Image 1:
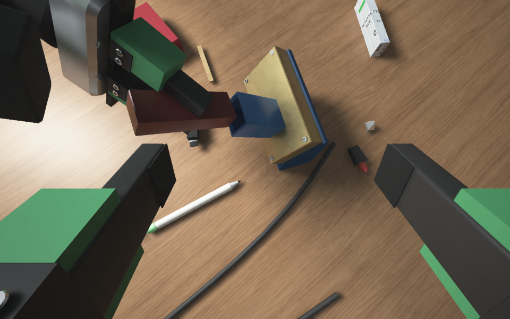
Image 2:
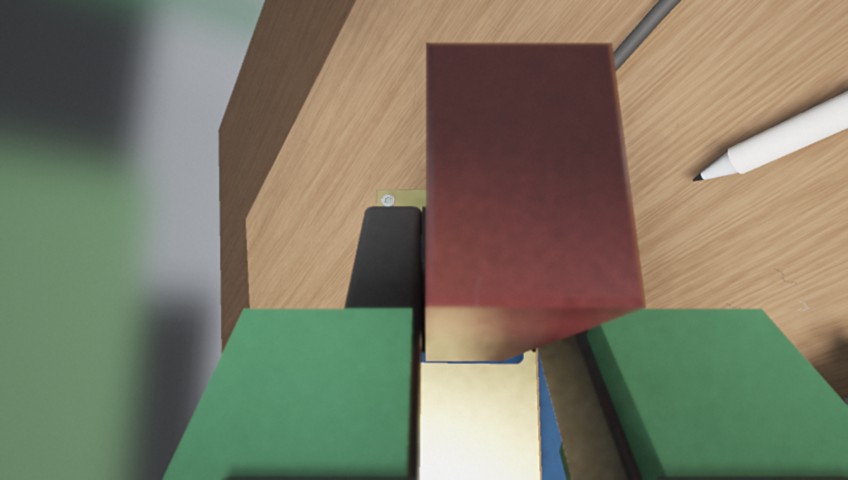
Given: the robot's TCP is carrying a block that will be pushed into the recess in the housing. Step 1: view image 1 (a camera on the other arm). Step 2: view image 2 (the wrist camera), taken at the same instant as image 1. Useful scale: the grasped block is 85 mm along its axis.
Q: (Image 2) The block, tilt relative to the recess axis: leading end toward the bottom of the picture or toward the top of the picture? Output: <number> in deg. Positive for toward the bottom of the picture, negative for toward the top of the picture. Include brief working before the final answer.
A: Leading end at (463, 306)
50 mm back along its center line: (485, 256)
If it were straight, that would be at (462, 288)
The difference has a component of 32.7 px toward the top of the picture
At about 6.19 px/mm, that's 32.7 / 6.19 = 5.3 mm
Its rear end leans asin(5.3 / 50) = 6° that way, so its leading end points toward the bottom of the picture
Answer: 6

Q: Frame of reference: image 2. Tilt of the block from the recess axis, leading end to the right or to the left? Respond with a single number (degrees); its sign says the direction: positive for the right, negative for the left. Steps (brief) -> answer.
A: Leading end at (463, 306)
50 mm back along its center line: (485, 256)
If it were straight, that would be at (462, 288)
The difference has a component of 23.4 px to the right
At about 6.26 px/mm, that's 23.4 / 6.26 = 3.7 mm
Its rear end leans asin(3.7 / 50) = 4° that way, so its leading end points to the left
Answer: -4

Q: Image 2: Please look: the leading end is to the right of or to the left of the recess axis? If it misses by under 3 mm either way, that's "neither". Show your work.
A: Leading end at (463, 306), recess at (469, 294)
Gap along the axis ≈ 7.8 mm
Pushed straight in, it lands at (463, 307)
Its miss has a component of 6.5 px to the left
Scale that way ≈ 3.65 px/mm
Offset = 6.5 / 3.65 = 1.8 mm
Answer: neither

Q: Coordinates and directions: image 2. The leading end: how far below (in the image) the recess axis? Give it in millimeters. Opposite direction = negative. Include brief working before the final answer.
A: Leading end at (463, 306), recess at (469, 294)
Gap along the axis ≈ 7.8 mm
Pushed straight in, it lands at (463, 307)
Its miss has a component of 13.2 px toward the bottom of the picture
Scale that way ≈ 3.65 px/mm
Offset = 13.2 / 3.65 = 3.6 mm
Answer: 3.6

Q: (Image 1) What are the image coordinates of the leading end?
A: (228, 109)

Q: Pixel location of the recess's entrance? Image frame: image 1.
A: (234, 114)

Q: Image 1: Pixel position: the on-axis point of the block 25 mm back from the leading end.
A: (205, 110)

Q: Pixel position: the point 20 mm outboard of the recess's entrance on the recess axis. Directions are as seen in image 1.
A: (217, 112)

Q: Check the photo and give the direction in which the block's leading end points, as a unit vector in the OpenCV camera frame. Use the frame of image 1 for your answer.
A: [0.76, -0.18, 0.63]

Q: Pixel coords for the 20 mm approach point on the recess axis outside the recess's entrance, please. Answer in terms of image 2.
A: (470, 288)

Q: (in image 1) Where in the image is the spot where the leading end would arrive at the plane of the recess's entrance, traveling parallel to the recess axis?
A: (234, 110)
